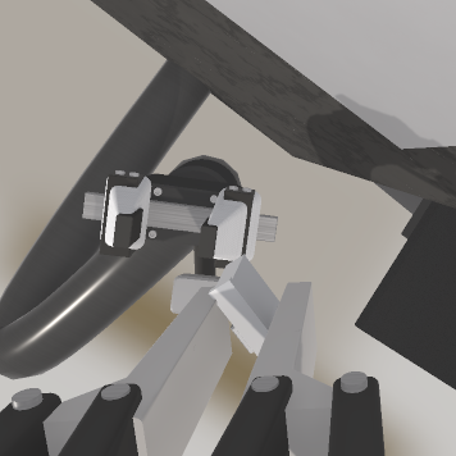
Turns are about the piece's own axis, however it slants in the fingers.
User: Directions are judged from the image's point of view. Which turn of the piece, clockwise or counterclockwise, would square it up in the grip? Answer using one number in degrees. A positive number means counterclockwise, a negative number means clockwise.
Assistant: -29
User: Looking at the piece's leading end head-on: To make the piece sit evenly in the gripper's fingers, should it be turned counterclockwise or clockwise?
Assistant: Counterclockwise
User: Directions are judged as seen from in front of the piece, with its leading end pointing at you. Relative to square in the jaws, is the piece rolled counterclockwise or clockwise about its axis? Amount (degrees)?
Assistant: Clockwise, 29 degrees
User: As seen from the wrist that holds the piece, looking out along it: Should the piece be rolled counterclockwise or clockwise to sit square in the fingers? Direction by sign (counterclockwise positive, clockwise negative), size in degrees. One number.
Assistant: -29
